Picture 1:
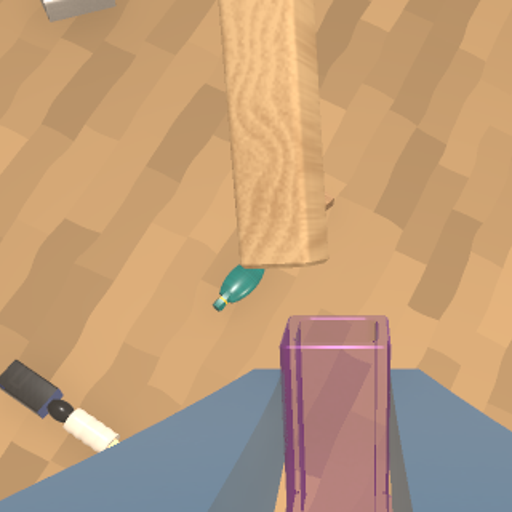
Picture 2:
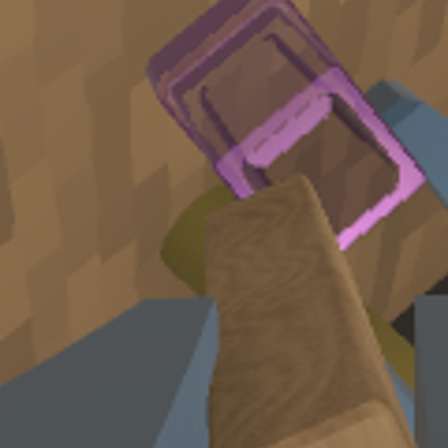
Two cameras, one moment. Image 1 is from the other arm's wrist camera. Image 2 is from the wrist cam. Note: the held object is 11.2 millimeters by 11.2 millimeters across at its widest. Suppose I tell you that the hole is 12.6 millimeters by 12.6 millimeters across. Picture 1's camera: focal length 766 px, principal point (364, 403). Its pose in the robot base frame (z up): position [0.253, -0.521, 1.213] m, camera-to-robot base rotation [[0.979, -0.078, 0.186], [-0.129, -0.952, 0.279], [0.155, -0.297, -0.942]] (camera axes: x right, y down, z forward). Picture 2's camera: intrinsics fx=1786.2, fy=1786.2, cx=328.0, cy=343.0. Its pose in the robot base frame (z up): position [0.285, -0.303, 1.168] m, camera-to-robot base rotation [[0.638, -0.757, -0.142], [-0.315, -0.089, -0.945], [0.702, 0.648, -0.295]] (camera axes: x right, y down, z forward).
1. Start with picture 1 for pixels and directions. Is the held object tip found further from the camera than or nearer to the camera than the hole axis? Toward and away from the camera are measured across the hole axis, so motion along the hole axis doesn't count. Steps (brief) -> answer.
Picture 1: tip at (285, 265), hole at (336, 329)
Picture 2: tip at (276, 243), hole at (321, 172)
Let g be the gap along the axis, d the offset away from picture 1's camera, and s the offset to the right in picture 1
s ≈ -7.7 mm
In picture 1 it looks 9.9 mm out along the axis: 0.95 g + 0.3 d + 0.01 s = 9.9
In picture 2 it looks 2.7 mm out along the axis: 0.33 g - 0.94 d - 0.08 s = 2.7
Solving: g = 10.1 mm, d = 1.3 mm
Final answer: further
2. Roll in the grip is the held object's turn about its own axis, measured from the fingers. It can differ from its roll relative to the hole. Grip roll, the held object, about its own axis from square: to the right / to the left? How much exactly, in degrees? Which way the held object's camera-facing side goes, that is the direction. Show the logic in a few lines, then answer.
Across its tip, its midline runs from (256, 266) to (316, 264)
Square in the fingers, that would run from (263, 266) to (309, 265)
So it's rolled about 23° to the right
Final answer: 23 degrees right
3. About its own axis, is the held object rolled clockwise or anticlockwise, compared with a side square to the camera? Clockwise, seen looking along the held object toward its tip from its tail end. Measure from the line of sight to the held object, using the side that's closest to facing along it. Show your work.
Across its tip, its midline runs from (256, 266) to (316, 264)
Square to the camera, that would run from (254, 267) to (317, 264)
So it's rolled about 20° clockwise
Final answer: clockwise
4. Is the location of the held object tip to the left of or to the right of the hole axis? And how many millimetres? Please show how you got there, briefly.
Tip at (285, 265), hole at (336, 329)
Gap along the axis ≈ 10.0 mm
Pushed straight in, it lands at (288, 327)
Its miss has a component of 48.3 px to the left
Scale that way ≈ 6.27 px/mm
Offset = 48.3 / 6.27 = 7.7 mm
Final answer: 7.7 mm left
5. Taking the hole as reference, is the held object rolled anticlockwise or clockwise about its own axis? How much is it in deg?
14 degrees clockwise
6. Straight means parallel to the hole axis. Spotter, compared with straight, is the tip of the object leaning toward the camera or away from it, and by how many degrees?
Toward the camera, 10°
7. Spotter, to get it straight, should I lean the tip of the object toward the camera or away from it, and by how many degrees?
Away from the camera, 10°
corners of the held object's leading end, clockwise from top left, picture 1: (243, 269), (267, 264), (325, 262), (305, 267)
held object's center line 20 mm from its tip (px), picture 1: (276, 130)
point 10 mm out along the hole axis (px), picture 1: (335, 267)
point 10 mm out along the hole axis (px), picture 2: (342, 199)
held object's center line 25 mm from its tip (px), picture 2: (288, 303)
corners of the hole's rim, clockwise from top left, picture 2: (236, 166), (332, 87), (404, 178), (311, 255)
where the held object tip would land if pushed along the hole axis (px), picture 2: (258, 215)
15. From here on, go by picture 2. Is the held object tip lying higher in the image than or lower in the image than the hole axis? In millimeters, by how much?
4.1 mm lower
